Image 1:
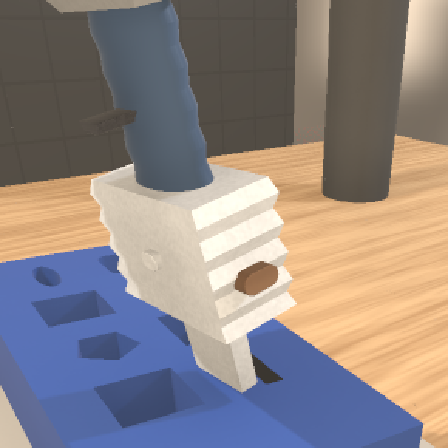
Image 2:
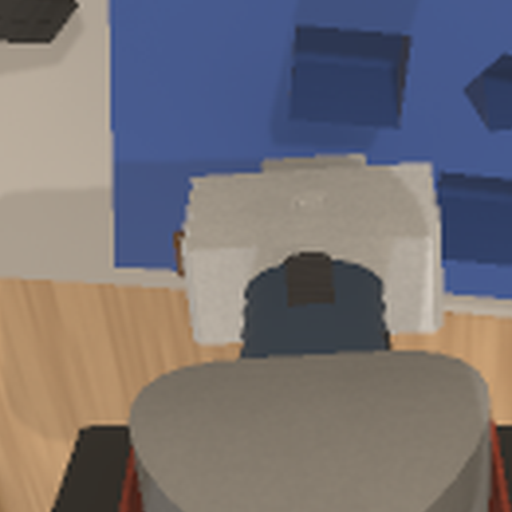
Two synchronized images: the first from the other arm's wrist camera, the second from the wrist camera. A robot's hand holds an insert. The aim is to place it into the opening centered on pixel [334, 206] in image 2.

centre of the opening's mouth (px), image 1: x=255, y=365
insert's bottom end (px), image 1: x=226, y=375
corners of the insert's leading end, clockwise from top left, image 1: x=198, y=367, x=212, y=359, x=256, y=383, x=242, y=392
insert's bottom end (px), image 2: x=314, y=167
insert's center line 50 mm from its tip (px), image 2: x=314, y=349
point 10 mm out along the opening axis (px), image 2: x=332, y=248
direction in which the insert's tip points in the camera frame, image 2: [0.00, -0.63, 0.77]
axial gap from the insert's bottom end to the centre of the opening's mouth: 2 mm
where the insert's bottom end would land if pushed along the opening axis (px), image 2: x=314, y=159
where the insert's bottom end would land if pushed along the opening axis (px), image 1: x=226, y=383
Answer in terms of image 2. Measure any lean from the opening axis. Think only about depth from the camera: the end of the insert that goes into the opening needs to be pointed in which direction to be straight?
Toward the camera
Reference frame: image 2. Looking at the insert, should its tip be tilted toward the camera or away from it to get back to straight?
toward
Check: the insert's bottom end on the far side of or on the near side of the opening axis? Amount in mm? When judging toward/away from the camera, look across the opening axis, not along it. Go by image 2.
near side, 9 mm
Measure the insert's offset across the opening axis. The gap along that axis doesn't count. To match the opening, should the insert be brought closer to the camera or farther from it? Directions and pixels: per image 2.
Farther
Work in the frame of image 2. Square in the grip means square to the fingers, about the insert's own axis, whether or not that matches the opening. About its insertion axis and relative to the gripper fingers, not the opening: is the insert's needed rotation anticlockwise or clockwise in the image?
clockwise
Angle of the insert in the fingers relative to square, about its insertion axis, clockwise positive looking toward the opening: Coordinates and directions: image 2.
-4°
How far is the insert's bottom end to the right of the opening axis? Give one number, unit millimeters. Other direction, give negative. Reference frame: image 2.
-3
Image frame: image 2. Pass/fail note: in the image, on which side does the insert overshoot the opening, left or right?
Left
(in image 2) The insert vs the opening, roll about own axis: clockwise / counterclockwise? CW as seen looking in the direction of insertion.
counterclockwise
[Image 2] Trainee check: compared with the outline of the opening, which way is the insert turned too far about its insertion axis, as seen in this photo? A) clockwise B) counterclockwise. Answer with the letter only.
B
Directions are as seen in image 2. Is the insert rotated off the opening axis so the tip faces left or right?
left
